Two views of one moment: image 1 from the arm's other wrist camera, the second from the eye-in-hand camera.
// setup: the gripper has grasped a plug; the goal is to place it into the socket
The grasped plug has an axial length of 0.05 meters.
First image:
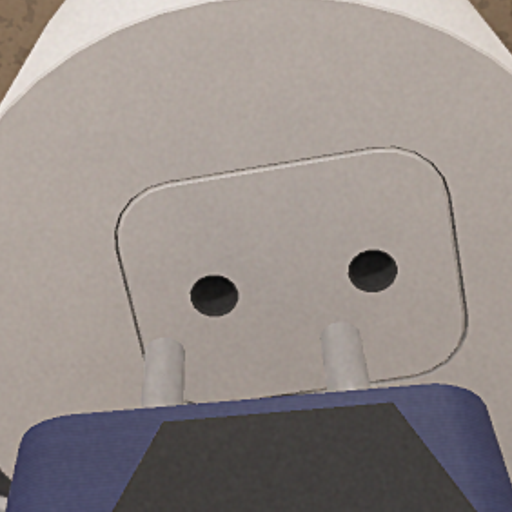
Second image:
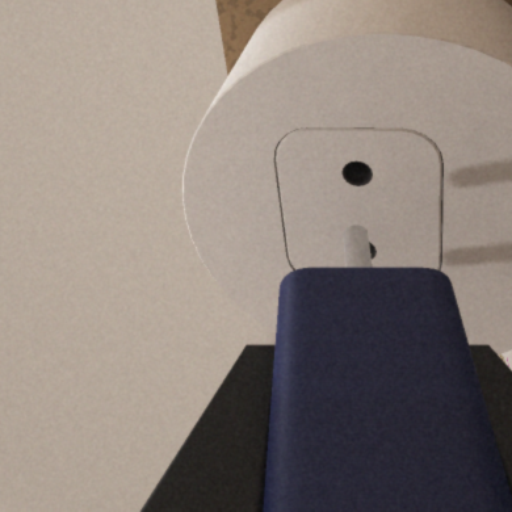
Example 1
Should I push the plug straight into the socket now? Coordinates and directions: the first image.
Not yet. Tilt the plug's tail end 8° closer to the camera, pivoting on its tip. Twist it 5° counterclockwise, as seen from its tail end. Move the plug 5.0 mm right. Then guide it straight in.
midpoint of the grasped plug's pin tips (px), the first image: (252, 341)
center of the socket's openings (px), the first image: (293, 283)
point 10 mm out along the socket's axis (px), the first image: (298, 338)
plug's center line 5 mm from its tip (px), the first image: (254, 378)
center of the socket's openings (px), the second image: (359, 213)
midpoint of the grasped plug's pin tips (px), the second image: (354, 273)
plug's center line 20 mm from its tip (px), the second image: (362, 377)
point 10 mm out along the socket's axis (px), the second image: (355, 252)
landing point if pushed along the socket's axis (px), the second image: (357, 233)
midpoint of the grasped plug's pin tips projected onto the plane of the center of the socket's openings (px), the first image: (250, 285)
